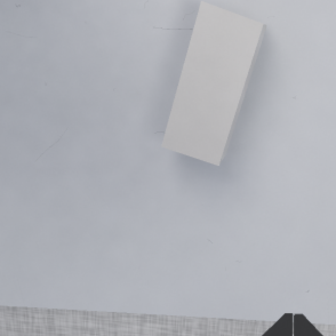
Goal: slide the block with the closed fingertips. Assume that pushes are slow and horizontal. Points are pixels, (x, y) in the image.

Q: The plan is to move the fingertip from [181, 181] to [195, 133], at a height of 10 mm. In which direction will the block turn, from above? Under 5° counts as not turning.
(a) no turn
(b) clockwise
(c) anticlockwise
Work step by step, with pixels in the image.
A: In the image, it goes mostly up.
The center of mass is at [214, 85].
The push's line passes through the center of mass.
Pushing up, through the center of mass, slides it with almost no turn.
Answer: a
